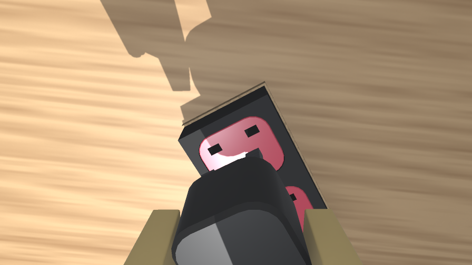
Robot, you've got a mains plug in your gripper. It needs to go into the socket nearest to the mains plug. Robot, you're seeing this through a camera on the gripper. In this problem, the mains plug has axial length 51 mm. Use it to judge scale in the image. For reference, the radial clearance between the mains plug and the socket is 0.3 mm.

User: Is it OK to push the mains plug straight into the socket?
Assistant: Yes. It's lined up and straight, so slide it straight in.
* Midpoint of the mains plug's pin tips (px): (241, 181)
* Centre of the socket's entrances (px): (241, 155)
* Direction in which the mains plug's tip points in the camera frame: [0.01, -0.35, 0.94]
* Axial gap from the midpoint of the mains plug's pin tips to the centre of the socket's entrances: 28 mm
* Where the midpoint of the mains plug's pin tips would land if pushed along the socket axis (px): (241, 155)
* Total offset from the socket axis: 0 mm
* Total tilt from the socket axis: 0°
